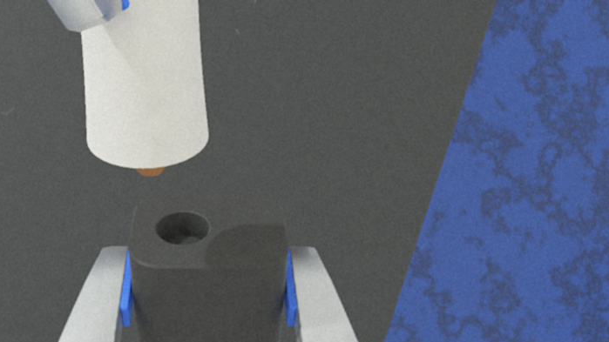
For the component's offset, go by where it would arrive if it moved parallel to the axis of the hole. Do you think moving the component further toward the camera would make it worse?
Yes
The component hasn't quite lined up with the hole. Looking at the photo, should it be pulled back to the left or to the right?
It should be pulled back to the right.
